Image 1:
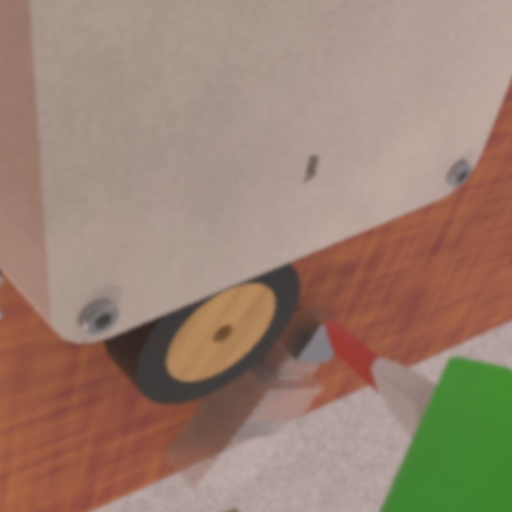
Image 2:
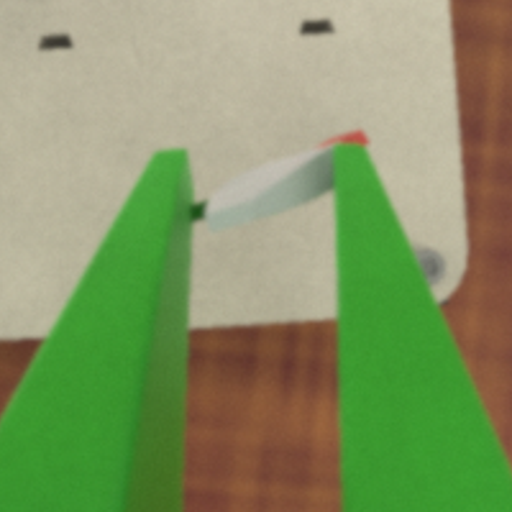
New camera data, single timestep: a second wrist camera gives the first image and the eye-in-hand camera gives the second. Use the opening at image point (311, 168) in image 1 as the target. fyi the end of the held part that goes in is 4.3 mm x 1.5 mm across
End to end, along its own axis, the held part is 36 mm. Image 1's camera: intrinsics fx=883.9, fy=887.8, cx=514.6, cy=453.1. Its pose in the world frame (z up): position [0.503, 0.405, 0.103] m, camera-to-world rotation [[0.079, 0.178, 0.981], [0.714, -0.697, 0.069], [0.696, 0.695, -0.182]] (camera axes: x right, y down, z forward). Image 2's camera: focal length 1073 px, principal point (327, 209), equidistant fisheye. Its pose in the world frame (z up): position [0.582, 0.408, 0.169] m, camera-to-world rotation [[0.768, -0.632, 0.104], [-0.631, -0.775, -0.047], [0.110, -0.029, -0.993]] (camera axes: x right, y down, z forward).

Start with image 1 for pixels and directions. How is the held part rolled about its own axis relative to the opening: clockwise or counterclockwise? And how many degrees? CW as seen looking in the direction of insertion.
14 deg counterclockwise
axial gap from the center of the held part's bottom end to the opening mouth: 23 mm
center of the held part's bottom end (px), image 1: (333, 333)
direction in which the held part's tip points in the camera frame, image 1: [-0.62, -0.53, 0.58]
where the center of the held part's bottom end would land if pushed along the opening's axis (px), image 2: (324, 157)
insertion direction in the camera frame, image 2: [-0.11, 0.03, 0.99]
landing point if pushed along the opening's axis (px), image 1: (206, 203)
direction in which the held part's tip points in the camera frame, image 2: [0.25, -0.21, 0.94]

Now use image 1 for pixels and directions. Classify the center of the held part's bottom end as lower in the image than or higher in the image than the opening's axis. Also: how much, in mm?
13 mm lower

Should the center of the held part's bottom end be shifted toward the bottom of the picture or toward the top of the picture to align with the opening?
up
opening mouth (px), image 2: (317, 27)

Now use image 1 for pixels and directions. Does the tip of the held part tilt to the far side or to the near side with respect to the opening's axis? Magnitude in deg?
25 deg to the far side

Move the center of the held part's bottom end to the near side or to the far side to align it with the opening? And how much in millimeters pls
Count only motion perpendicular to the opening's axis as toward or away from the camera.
11 mm to the far side

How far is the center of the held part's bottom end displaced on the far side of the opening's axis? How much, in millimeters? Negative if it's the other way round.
-11
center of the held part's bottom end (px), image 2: (348, 140)
